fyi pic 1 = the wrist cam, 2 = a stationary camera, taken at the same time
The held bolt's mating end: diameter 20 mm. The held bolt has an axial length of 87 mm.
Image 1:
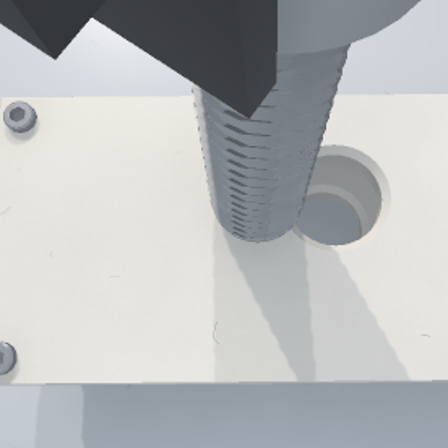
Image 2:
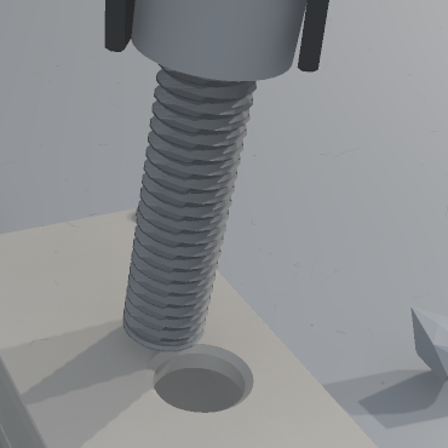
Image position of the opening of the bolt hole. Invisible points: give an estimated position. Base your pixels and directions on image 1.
(335, 197)
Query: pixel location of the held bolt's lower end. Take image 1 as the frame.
(257, 200)
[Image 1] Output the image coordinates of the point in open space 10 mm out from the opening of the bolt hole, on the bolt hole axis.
(341, 181)
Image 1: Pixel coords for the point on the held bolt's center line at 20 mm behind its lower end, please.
(260, 157)
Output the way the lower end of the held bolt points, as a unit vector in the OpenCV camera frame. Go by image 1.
[-0.05, 0.26, 0.97]
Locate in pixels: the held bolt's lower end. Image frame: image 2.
(162, 327)
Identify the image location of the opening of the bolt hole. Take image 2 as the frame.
(199, 376)
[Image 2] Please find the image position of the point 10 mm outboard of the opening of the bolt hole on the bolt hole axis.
(203, 341)
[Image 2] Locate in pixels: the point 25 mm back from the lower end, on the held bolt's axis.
(178, 238)
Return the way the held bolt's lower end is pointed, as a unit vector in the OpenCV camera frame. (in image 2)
[-0.12, 0.76, 0.64]
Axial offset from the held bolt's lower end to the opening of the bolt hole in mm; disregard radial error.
2 mm
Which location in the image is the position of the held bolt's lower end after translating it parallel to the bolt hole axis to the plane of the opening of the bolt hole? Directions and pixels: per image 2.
(162, 335)
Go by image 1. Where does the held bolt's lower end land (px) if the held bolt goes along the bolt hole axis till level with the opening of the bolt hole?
(257, 203)
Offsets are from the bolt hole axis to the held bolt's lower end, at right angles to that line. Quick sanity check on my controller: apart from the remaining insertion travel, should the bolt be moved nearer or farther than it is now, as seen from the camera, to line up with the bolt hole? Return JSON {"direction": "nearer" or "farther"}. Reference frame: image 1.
{"direction": "farther"}
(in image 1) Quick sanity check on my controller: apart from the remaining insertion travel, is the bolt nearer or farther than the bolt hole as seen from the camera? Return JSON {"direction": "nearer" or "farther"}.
{"direction": "nearer"}
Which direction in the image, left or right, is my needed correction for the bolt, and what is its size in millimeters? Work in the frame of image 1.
Right, 17 mm
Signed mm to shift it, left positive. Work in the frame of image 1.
-17 mm
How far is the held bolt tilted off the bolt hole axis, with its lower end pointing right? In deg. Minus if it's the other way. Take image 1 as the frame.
-2.4
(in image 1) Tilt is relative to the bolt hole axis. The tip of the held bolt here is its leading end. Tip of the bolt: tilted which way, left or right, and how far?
2.4° to the left
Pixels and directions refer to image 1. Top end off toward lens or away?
away
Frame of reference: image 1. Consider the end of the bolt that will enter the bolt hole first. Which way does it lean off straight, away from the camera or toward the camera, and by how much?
Toward the camera, 4.7°
